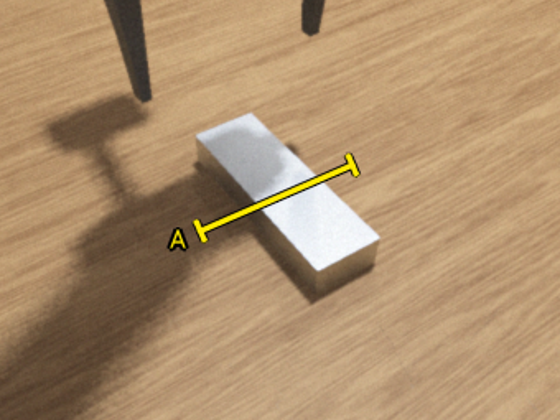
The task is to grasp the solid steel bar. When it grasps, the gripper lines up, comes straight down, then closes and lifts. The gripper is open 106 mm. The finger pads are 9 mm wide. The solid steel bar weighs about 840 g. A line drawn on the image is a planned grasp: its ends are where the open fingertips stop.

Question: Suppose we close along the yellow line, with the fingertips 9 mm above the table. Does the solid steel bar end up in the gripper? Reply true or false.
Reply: true
